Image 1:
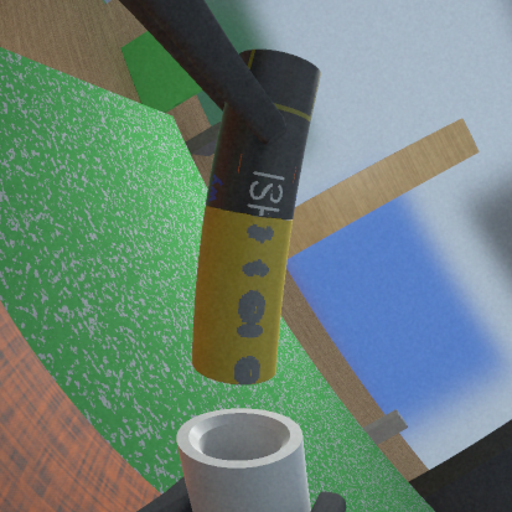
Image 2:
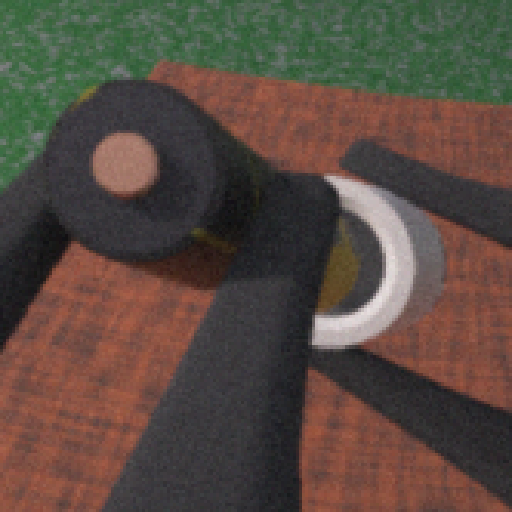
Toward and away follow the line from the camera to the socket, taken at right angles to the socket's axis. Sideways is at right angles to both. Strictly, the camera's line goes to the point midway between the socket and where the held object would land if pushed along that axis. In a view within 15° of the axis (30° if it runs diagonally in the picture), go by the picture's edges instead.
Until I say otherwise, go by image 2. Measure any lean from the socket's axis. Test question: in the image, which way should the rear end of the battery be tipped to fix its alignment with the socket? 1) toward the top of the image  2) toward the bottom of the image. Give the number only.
2
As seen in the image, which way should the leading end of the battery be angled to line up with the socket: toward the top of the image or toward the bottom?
top
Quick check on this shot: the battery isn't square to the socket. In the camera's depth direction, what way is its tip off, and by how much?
Away from the camera, 3°
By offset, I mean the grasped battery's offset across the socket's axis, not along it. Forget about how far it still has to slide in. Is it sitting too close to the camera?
Yes
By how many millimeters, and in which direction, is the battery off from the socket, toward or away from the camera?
0.6 mm toward the camera
